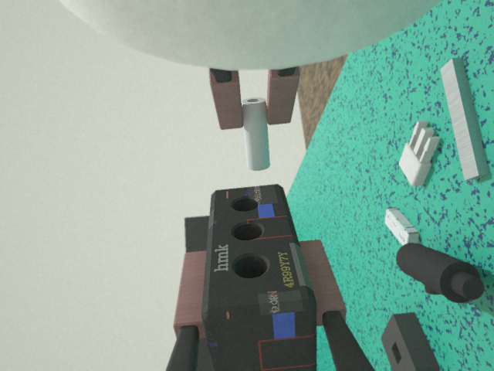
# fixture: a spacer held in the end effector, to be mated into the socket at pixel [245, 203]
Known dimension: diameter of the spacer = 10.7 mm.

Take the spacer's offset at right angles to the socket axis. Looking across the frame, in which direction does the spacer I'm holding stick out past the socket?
To the right.

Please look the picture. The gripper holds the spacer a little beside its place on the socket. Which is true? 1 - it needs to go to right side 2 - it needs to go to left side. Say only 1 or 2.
2

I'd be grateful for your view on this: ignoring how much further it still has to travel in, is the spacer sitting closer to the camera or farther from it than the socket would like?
farther
